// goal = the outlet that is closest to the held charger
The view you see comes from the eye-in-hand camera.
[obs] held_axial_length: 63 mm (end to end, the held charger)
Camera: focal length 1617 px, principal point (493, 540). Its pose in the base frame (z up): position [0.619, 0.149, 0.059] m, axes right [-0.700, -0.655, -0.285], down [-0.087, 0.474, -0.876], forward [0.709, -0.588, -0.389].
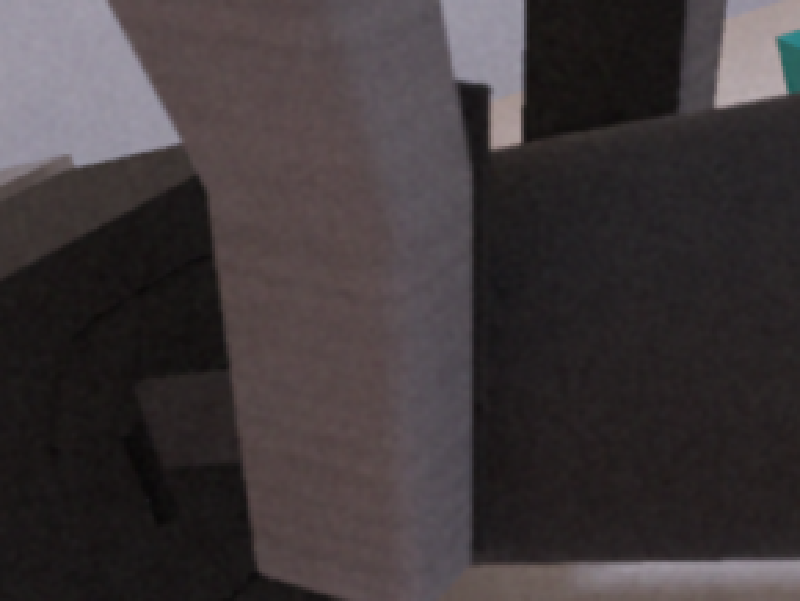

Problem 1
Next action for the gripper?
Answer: Move the held charger 3.8 mm down in the image and 1.3 mm farther from the camera. Then guide it straight in.

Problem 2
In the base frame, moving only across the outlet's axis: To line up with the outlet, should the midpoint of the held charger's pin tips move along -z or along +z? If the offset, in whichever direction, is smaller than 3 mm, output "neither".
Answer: -z

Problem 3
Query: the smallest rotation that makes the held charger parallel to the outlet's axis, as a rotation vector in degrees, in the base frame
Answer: [0, 0, 2]

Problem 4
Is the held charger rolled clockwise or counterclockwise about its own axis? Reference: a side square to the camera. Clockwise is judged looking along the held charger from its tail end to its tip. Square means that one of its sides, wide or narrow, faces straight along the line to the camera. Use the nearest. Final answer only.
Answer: Counterclockwise

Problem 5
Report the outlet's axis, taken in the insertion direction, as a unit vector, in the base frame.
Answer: [0.96, 0.28, 0.00]

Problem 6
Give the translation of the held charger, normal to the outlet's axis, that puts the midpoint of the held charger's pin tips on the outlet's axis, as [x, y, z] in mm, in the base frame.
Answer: [0.0, 0.1, -4.0]
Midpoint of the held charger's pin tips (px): (205, 387)
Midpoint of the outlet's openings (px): (204, 438)
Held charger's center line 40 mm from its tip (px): (688, 338)
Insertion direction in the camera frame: [-0.85, 0.05, 0.52]
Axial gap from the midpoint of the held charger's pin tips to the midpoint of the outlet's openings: 1.9 mm
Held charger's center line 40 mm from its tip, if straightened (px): (696, 325)
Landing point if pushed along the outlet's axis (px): (186, 389)
